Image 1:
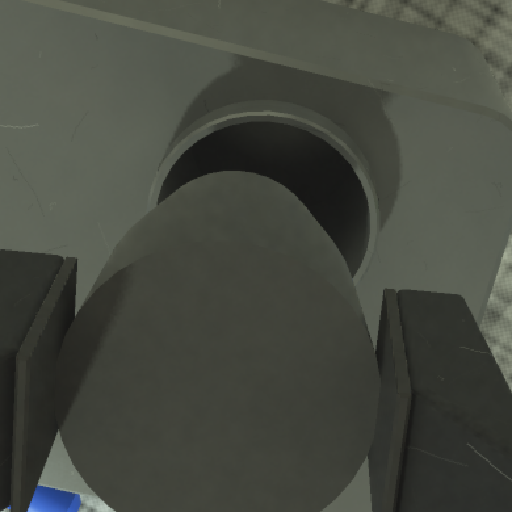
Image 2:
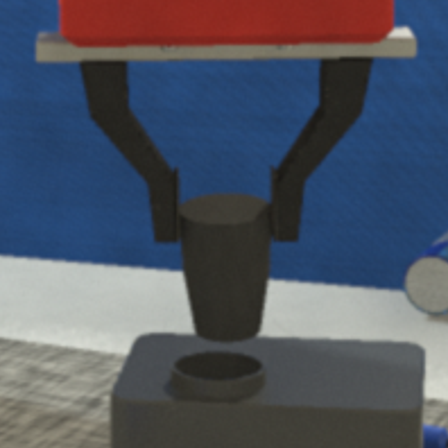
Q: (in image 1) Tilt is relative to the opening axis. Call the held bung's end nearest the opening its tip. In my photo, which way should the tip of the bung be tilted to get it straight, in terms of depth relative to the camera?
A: Toward the camera

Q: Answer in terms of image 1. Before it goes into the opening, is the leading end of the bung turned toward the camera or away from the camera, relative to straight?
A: away

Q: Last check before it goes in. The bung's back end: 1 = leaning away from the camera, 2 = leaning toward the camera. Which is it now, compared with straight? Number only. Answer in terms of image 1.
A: 2

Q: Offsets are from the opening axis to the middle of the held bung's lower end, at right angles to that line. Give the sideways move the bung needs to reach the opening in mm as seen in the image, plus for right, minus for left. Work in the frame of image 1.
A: +2.9 mm
